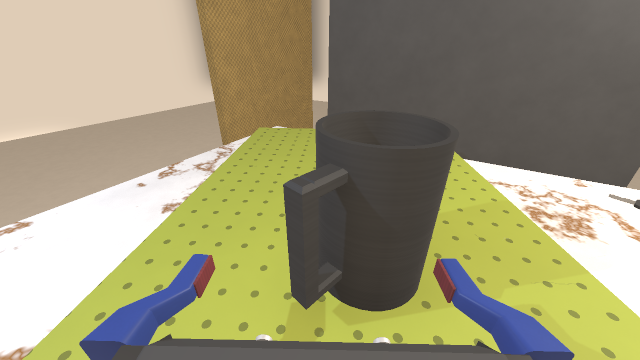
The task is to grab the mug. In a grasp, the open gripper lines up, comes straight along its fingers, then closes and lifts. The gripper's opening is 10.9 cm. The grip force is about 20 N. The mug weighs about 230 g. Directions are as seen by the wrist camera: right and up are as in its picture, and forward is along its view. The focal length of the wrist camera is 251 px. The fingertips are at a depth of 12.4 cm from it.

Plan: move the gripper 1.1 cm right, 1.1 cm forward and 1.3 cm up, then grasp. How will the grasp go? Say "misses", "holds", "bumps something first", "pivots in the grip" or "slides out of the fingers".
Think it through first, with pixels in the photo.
Open fingertips: (242, 231) and (445, 234)
Their height above the table: 5.1 cm
Way in: clear.
The fingers overlap it by 2.3 cm from their tips.
Width at the pads: 7.1 cm
Once gripped, the pads press on it about 10° from head-on.
Weight: about 230 g
Center of mass: (366, 217)
The pads can hold that.
Answer: holds

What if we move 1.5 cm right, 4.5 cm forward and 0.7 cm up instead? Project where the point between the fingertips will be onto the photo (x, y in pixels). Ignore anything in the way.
(344, 231)

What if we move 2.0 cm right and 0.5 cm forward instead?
(363, 260)

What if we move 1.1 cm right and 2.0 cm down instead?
(345, 303)

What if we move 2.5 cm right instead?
(374, 263)
